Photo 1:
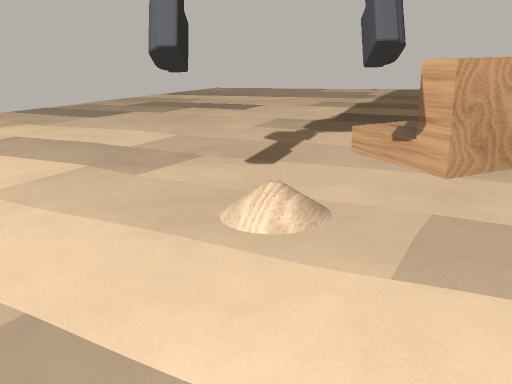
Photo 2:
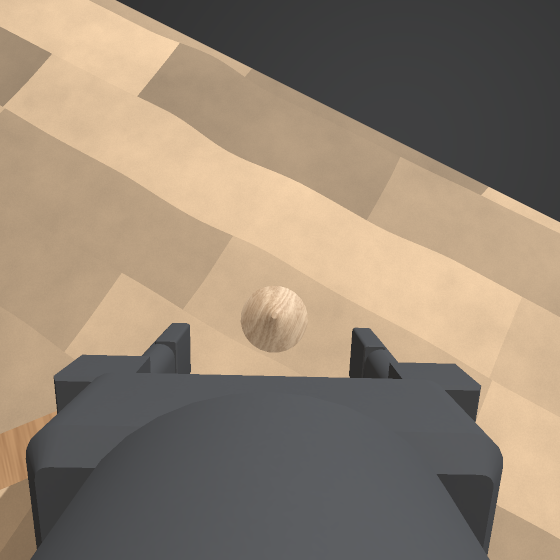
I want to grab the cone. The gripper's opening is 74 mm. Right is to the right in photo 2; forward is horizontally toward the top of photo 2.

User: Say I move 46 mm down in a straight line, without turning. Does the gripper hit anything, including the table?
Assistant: No.
